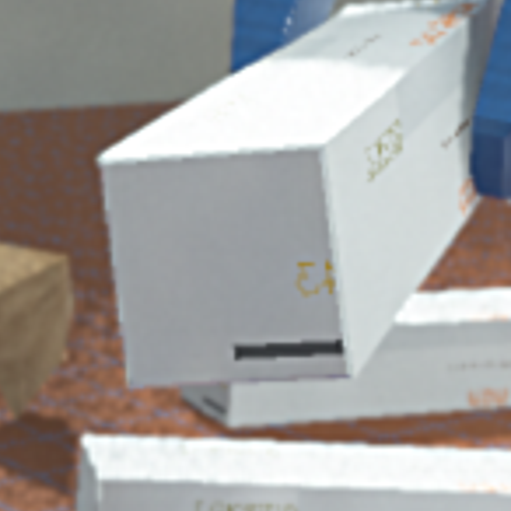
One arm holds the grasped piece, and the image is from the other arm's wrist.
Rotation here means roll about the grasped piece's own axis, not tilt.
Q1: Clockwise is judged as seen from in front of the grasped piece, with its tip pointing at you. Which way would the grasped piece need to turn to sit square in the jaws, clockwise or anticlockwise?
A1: clockwise

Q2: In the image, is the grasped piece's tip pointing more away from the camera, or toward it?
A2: toward
